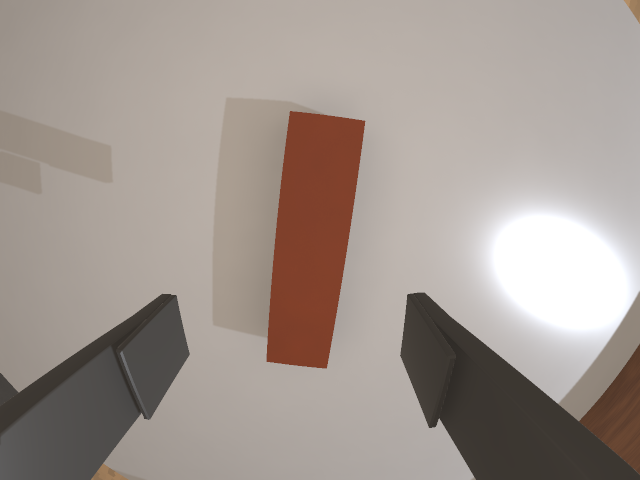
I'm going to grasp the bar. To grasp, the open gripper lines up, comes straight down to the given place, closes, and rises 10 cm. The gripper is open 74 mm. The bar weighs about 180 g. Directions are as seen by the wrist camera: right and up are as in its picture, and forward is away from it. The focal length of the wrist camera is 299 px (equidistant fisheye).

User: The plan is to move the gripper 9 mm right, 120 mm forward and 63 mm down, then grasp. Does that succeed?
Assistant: No.

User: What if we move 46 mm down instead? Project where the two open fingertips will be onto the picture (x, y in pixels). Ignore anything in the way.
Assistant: (199, 435) and (392, 439)

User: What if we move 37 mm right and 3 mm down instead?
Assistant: (289, 339) and (496, 324)
